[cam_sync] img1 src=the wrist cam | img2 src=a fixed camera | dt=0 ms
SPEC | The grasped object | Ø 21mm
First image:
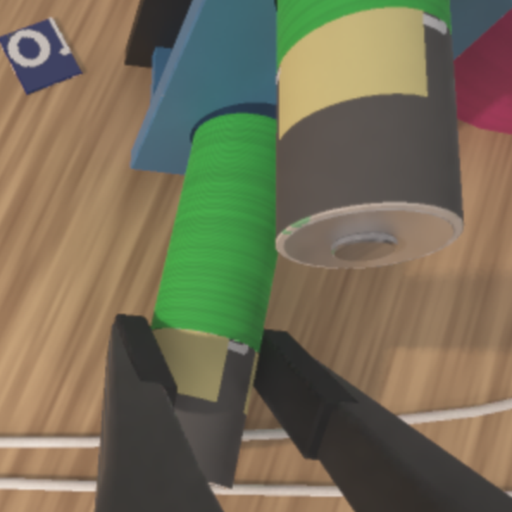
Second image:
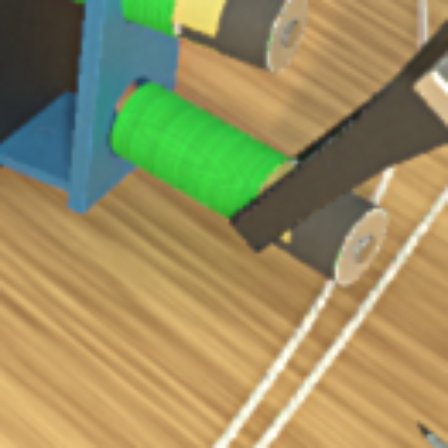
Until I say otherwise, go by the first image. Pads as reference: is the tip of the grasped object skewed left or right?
Right
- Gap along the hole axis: 1.7 mm

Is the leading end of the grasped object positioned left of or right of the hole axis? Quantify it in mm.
0.3 mm right

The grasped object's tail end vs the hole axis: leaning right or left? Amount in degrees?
9° left

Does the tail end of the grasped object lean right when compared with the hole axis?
No
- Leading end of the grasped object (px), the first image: (245, 142)
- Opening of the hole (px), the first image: (243, 134)
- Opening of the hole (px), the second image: (130, 116)
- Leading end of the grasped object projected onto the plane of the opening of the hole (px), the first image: (245, 134)
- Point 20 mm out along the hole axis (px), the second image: (198, 143)
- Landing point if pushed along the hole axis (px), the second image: (130, 116)
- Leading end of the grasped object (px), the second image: (136, 118)
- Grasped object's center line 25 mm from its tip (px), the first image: (221, 253)
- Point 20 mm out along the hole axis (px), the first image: (242, 224)
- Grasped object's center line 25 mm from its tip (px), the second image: (213, 162)

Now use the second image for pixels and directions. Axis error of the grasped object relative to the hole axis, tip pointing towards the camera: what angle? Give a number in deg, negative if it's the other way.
-6

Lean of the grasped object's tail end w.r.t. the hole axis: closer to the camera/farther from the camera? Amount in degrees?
6° closer
